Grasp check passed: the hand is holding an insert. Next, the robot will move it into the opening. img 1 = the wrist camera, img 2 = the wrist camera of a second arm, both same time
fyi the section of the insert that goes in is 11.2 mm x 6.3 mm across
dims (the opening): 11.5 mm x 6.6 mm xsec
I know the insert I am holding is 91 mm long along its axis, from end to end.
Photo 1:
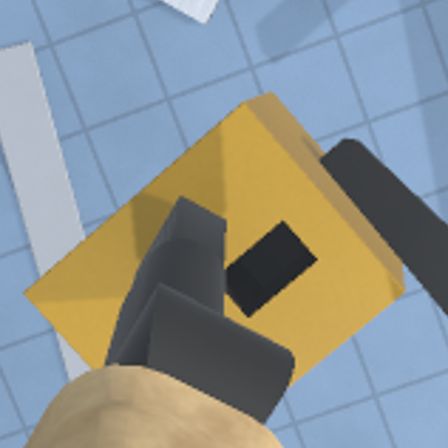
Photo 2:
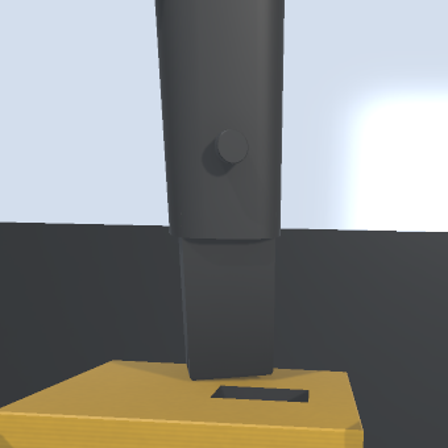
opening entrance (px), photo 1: (265, 269)
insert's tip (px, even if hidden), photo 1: (181, 244)
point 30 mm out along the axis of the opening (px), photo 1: (234, 329)
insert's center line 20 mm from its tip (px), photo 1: (171, 303)
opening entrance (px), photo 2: (262, 393)
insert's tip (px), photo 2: (228, 369)
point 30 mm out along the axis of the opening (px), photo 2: (269, 128)
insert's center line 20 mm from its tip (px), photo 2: (225, 219)
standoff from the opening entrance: 1.0 mm
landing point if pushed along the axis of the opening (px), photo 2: (228, 376)
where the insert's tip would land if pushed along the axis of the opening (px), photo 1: (182, 243)
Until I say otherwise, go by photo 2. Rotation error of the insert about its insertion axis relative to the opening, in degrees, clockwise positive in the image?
-19
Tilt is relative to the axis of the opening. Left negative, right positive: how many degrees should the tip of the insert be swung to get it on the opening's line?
-2°
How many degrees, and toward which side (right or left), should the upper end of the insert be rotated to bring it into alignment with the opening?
2° to the right
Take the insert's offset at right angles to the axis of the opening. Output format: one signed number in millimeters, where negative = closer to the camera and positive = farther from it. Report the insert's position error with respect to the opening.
9.7
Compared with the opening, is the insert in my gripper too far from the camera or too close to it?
It's too far from the camera.
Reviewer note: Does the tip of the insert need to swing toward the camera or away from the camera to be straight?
The tip needs to swing 11° toward the camera.
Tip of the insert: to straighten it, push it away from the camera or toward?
Toward
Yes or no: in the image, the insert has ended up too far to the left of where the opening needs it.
Yes
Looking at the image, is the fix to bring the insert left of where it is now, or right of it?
The fix is to bring it right.
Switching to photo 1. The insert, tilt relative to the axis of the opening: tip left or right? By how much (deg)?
7° left
